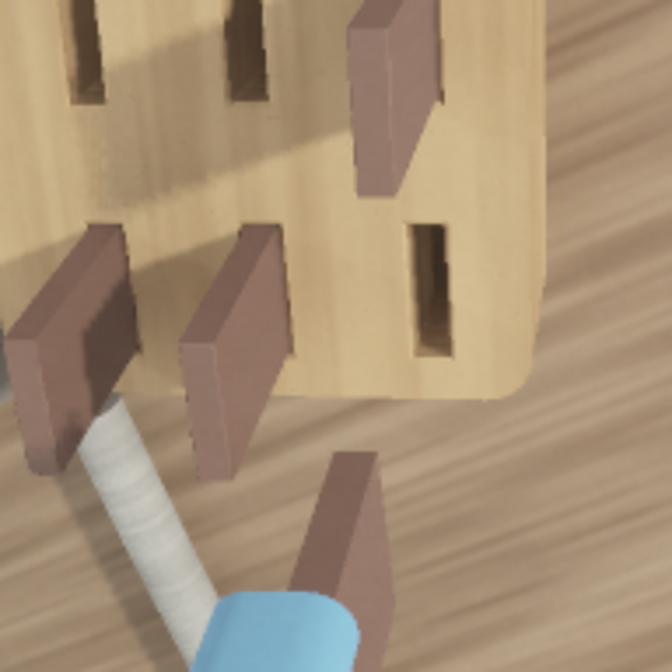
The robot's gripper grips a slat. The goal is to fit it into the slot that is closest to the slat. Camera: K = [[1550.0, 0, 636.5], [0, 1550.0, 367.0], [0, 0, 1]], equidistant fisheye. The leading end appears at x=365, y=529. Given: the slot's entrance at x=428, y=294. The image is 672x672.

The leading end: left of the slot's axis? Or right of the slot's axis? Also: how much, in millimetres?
Right, 0.7 mm
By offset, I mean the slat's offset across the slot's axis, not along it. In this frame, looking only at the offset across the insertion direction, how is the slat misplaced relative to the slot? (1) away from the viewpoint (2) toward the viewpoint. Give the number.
2
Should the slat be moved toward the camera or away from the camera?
away from the camera
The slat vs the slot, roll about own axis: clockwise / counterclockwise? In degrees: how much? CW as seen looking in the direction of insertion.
Counterclockwise, 1°
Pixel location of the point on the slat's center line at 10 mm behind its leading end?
x=349, y=587
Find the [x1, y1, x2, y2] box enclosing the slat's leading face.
[334, 449, 396, 603]
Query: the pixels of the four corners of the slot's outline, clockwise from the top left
x=405, y=226, x=444, y=226, x=451, y=359, x=413, y=358
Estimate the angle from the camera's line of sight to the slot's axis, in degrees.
27°
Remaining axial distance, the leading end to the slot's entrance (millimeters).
57.6 mm
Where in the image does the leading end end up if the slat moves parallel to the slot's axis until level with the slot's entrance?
x=436, y=284
